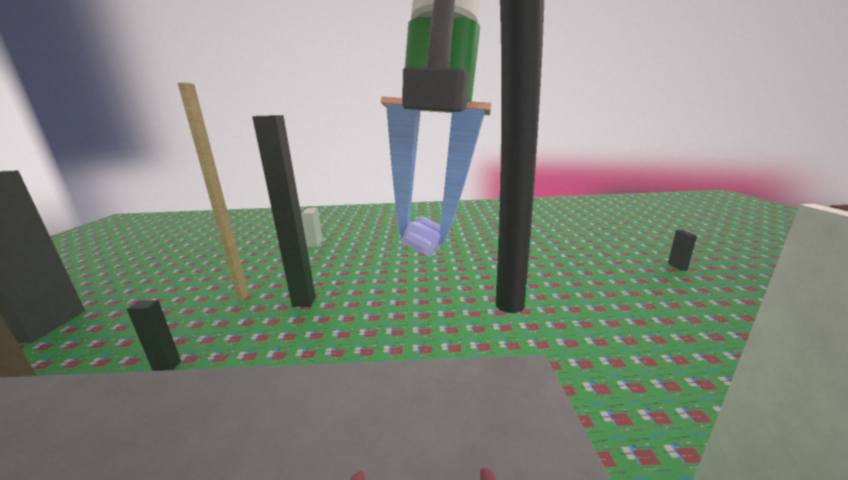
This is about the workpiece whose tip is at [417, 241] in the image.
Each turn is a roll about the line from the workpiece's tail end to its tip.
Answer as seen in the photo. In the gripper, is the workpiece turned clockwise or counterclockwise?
clockwise
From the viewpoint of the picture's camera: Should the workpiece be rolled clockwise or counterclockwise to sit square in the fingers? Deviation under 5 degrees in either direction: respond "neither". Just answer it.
counterclockwise
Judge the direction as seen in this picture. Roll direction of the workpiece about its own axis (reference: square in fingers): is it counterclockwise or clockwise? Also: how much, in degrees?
20 degrees clockwise
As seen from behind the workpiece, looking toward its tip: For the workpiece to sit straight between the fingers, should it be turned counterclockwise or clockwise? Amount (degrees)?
20 degrees clockwise
